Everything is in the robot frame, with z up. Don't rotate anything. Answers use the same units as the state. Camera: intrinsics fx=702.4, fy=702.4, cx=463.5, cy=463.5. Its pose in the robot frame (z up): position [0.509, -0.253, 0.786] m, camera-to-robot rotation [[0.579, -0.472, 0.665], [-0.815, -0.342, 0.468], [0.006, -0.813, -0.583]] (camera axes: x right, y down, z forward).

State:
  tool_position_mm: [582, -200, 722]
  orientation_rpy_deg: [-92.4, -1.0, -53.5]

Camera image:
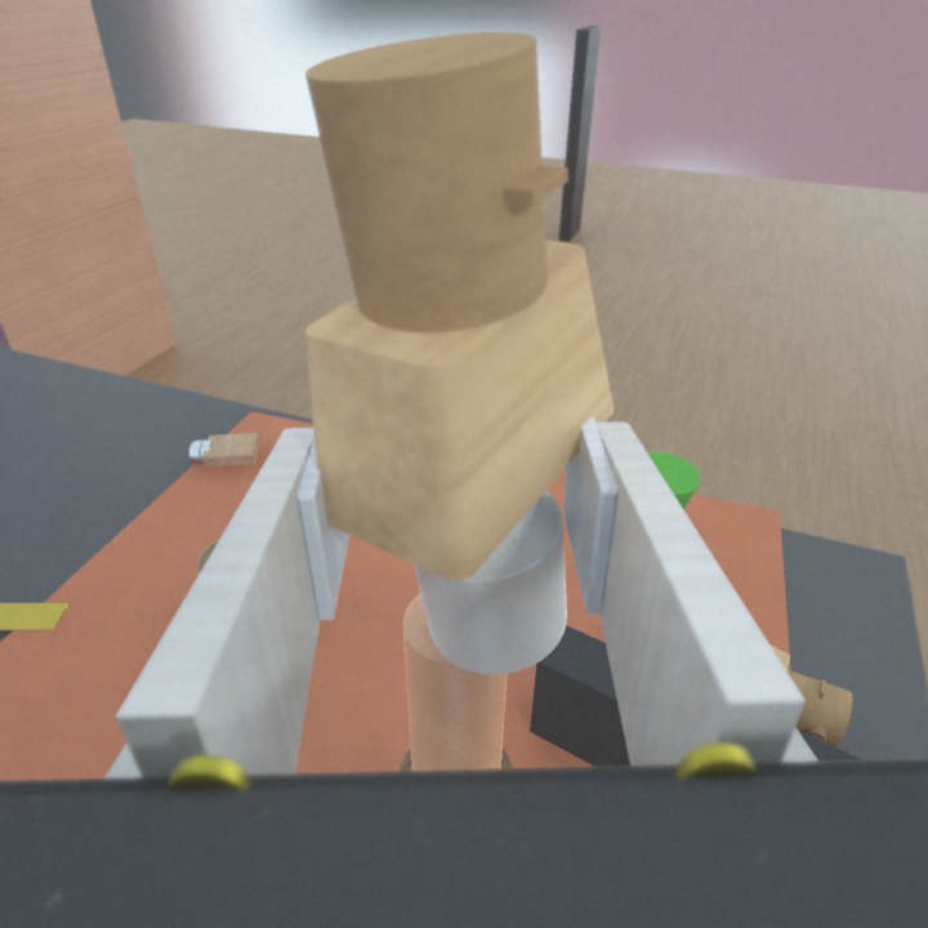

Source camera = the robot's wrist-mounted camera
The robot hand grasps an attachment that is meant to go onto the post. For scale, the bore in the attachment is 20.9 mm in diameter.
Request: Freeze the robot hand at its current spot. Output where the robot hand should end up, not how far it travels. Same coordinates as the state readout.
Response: [582, -200, 722]
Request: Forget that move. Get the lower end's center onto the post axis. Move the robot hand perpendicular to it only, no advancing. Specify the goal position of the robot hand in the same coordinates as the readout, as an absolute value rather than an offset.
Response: [580, -193, 722]
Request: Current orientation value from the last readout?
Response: [-92.4, -1.0, -53.5]
